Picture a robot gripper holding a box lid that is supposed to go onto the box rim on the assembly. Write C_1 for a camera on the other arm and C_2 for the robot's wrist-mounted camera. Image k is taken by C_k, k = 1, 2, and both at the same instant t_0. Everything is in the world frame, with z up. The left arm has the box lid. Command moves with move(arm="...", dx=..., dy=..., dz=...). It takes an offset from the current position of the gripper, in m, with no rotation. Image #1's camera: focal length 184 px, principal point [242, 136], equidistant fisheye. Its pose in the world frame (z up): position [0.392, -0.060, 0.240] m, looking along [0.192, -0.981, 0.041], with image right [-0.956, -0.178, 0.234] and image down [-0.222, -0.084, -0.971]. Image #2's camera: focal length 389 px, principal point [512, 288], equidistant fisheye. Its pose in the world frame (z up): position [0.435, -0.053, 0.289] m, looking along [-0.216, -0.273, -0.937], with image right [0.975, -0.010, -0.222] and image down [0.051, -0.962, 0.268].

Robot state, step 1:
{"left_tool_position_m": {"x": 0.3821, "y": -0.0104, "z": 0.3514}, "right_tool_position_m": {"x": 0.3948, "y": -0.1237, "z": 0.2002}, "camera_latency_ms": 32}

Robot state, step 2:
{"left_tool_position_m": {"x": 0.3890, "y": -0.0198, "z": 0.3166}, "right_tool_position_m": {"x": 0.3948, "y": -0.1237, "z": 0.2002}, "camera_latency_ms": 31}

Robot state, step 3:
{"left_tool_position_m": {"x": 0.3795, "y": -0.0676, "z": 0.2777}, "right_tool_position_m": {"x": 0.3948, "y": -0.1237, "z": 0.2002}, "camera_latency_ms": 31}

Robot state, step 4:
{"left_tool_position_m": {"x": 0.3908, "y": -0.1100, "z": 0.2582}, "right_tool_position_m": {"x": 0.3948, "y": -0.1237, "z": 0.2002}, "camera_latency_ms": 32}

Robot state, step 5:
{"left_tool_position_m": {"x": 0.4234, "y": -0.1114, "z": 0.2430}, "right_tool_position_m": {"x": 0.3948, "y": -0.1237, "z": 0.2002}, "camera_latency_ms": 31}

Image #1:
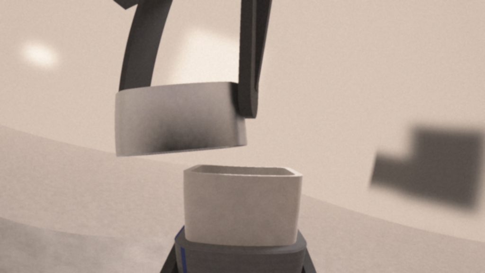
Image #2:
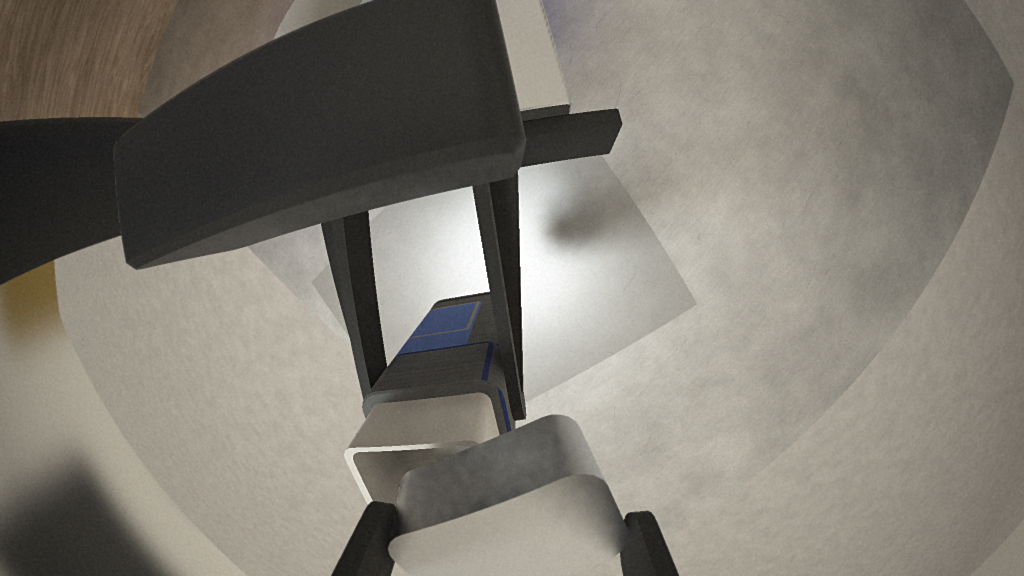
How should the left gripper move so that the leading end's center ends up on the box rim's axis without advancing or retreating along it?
move(arm="left", dx=-0.0186, dy=-0.0034, dz=0.0039)
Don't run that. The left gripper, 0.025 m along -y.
move(arm="left", dx=0.0000, dy=-0.0250, dz=0.0000)
